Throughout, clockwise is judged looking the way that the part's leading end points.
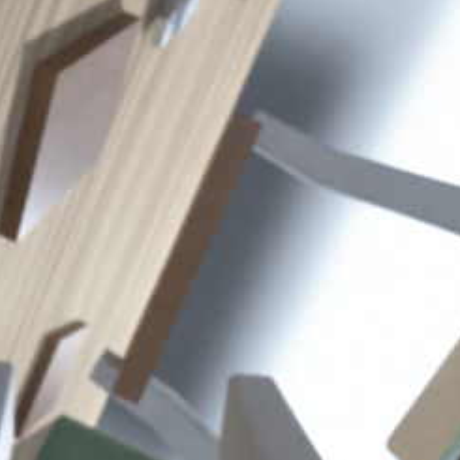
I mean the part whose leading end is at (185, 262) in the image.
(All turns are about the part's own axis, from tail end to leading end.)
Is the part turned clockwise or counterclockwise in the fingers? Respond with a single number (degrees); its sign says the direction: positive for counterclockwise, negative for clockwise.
-9
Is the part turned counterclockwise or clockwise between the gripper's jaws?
Clockwise
